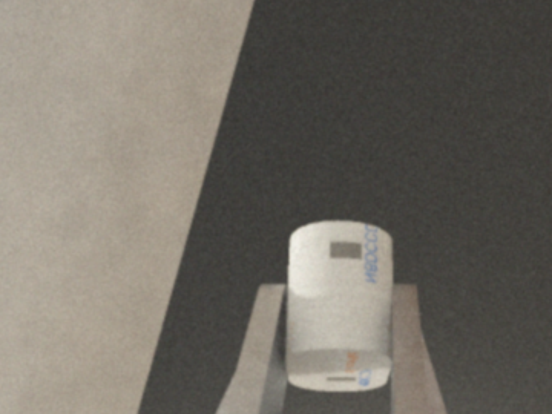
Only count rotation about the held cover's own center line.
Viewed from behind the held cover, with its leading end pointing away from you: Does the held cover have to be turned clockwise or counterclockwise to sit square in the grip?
Counterclockwise
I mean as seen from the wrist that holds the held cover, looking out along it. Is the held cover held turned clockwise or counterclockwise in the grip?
Clockwise
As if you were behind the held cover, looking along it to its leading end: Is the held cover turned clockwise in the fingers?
Yes
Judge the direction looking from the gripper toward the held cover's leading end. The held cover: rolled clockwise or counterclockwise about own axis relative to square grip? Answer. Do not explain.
Clockwise
